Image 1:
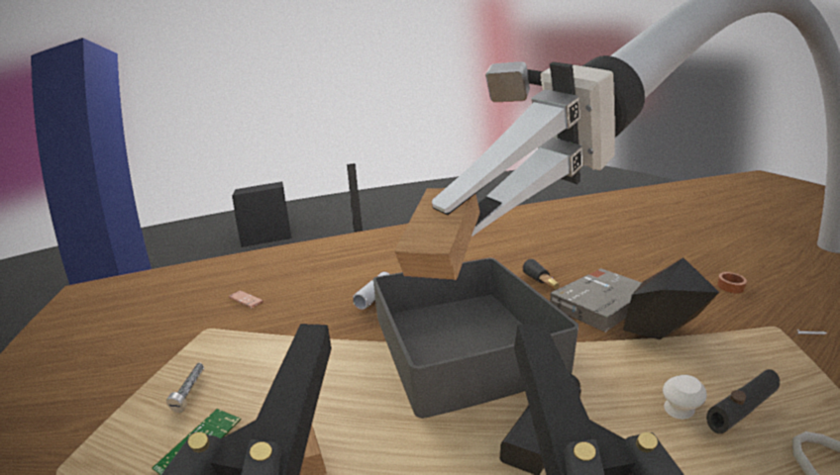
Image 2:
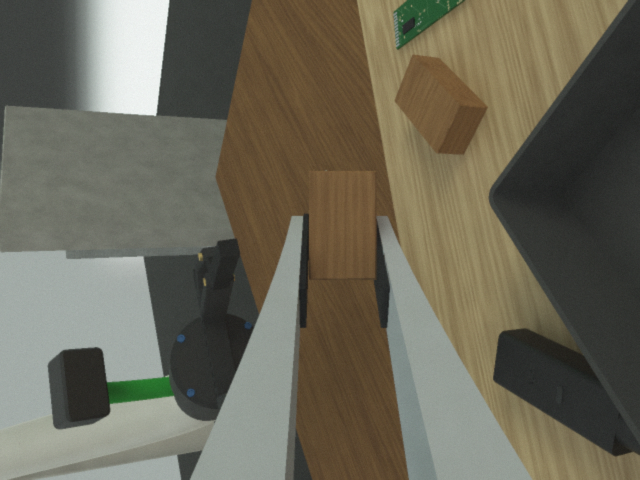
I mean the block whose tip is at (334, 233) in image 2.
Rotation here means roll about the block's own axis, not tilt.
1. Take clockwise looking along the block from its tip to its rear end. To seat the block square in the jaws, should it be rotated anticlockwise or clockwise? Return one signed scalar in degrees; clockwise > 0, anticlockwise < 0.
0
